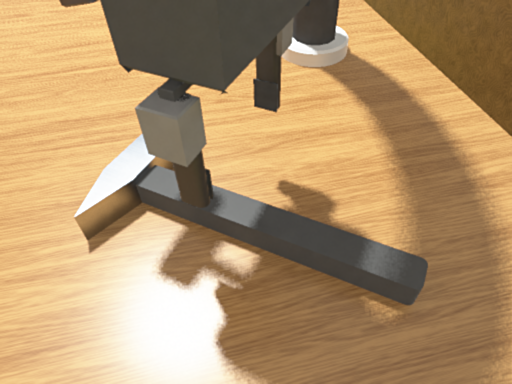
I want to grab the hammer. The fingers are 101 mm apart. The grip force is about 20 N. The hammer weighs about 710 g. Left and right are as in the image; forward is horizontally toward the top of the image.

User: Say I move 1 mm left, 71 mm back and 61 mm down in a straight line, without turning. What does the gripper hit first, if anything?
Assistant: The hammer
